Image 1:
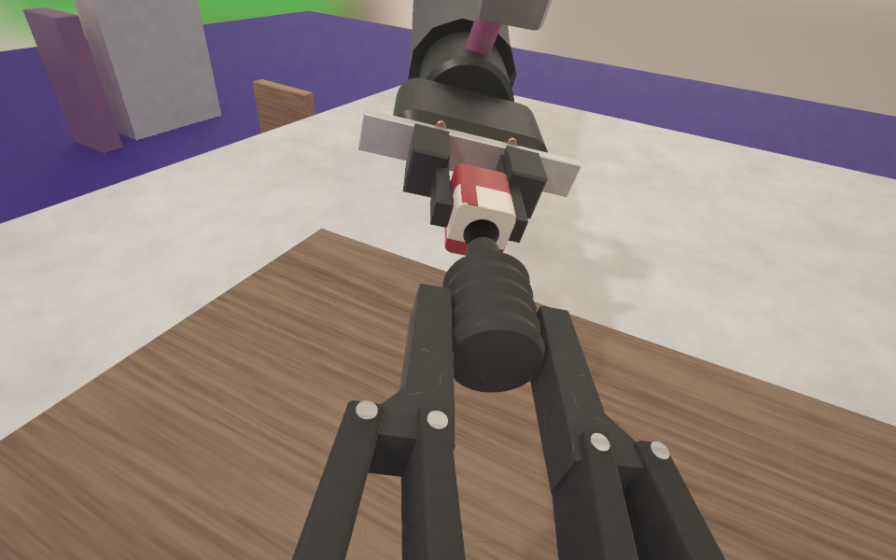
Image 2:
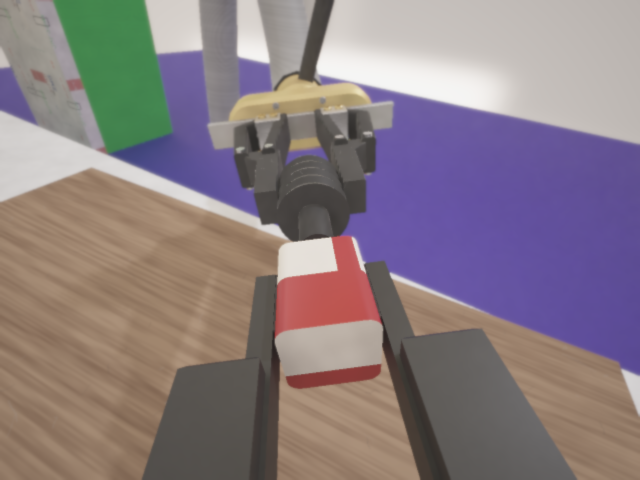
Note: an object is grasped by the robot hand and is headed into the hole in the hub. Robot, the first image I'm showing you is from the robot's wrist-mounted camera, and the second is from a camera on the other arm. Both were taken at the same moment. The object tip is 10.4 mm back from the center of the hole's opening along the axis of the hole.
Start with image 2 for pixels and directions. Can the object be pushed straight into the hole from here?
Yes. It's lined up and straight, so push it straight in.
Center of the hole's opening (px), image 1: [481, 234]
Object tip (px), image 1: [482, 250]
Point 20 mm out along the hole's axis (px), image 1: [485, 268]
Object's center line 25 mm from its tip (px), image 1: [487, 297]
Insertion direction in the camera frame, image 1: [-0.02, -0.64, 0.77]
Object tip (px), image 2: [317, 247]
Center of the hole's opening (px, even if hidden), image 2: [318, 269]
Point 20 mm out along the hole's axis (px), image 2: [314, 232]
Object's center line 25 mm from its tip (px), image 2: [312, 210]
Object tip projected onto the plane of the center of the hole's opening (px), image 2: [320, 268]
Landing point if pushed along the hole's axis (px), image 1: [480, 233]
